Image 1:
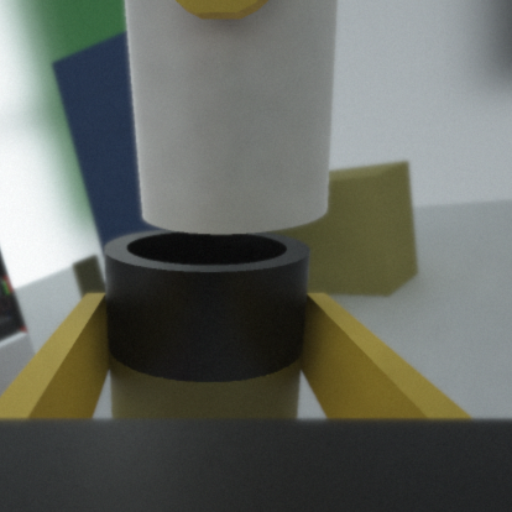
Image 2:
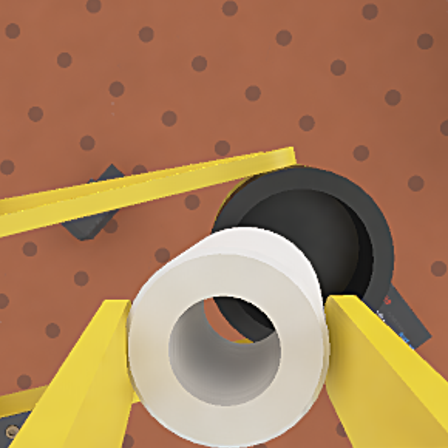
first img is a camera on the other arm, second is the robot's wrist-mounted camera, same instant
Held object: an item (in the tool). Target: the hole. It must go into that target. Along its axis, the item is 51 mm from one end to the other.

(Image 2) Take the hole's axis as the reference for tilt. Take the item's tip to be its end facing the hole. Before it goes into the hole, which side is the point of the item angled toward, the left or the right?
It's angled toward the right.
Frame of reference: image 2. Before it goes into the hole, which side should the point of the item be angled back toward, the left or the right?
It should be angled back toward the left.
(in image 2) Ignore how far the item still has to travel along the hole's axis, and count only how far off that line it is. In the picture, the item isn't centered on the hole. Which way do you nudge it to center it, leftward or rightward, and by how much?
Rightward, 14 mm
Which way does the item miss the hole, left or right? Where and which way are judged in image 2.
left
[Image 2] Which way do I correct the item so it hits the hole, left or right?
right
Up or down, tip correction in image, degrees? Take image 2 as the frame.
Up 2°
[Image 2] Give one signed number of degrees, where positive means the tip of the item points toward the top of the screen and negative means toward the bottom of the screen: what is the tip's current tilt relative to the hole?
-2
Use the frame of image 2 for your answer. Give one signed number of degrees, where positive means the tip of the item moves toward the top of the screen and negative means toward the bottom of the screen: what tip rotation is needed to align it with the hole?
2
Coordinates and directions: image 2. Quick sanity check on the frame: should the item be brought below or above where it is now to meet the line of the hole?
Above
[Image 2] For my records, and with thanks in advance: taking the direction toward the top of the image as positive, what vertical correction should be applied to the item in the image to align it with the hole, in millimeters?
+8 mm
